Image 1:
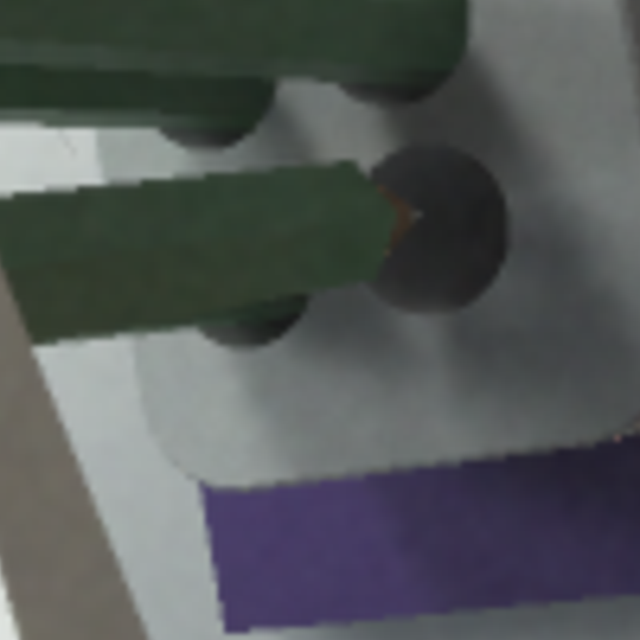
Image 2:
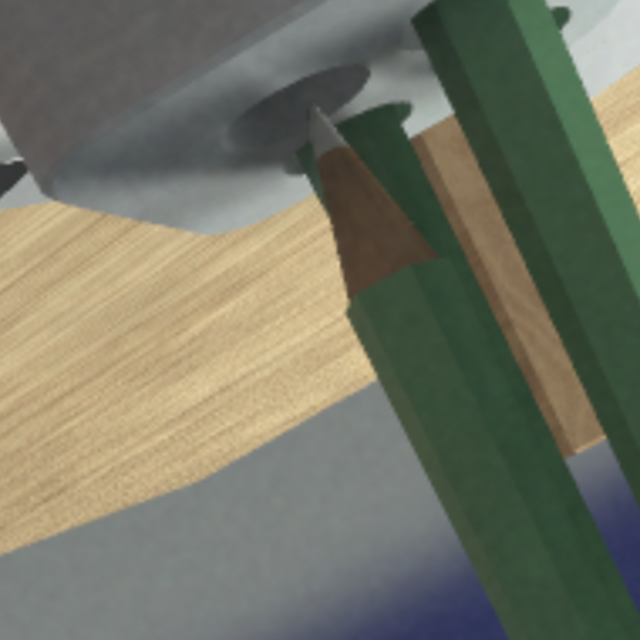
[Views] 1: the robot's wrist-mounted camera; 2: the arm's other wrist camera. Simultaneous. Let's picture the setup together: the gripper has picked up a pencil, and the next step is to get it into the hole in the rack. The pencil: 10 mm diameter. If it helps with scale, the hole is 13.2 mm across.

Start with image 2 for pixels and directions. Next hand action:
Swing the pencil's rear end 3° away from the camera, pivoting on its leading end. Shift the pencil 1 mm towards the camera. Then push it straight in.
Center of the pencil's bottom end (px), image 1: x=412, y=214
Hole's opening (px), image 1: x=427, y=229
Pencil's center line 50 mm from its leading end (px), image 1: x=72, y=264
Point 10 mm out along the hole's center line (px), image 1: x=369, y=232
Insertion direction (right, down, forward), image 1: [0.62, -0.05, 0.78]
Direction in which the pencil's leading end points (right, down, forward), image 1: [0.61, -0.09, 0.79]
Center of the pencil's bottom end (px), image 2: x=311, y=109
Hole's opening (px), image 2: x=296, y=109
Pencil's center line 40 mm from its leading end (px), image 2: x=536, y=574
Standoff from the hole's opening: 0 mm
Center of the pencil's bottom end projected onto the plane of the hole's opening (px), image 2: x=310, y=107
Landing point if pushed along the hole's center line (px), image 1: x=413, y=214
